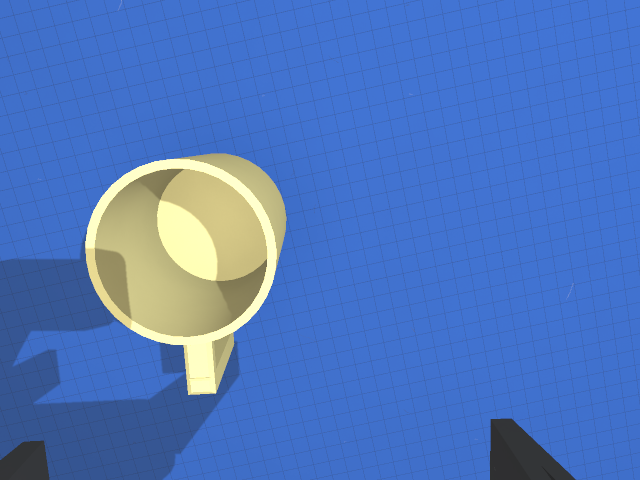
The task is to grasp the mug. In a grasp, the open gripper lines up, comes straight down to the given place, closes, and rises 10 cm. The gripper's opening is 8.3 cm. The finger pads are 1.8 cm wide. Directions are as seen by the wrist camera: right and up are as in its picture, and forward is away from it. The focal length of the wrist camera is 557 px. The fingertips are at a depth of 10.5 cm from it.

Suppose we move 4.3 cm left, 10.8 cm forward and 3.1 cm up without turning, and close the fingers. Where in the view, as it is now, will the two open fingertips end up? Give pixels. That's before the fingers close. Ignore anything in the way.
[75, 277] and [293, 268]

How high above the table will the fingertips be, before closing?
9.6 cm

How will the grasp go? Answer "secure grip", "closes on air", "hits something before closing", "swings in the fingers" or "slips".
closes on air
